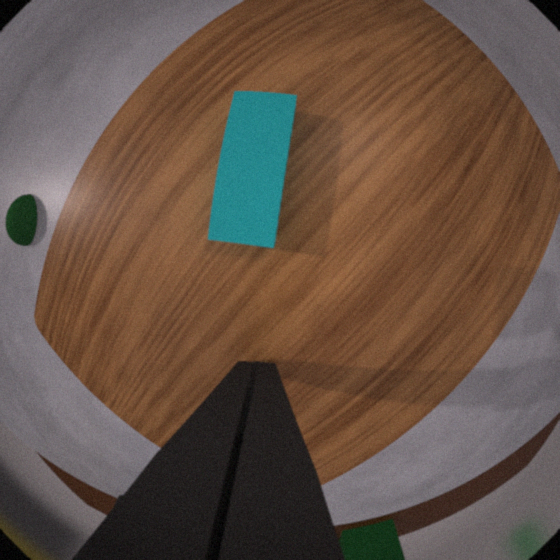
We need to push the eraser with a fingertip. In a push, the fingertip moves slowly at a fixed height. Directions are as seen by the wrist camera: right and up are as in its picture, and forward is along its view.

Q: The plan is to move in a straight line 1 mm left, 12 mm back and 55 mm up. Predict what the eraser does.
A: It slides along with almost no turn.

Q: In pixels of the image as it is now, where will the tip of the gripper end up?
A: (250, 234)
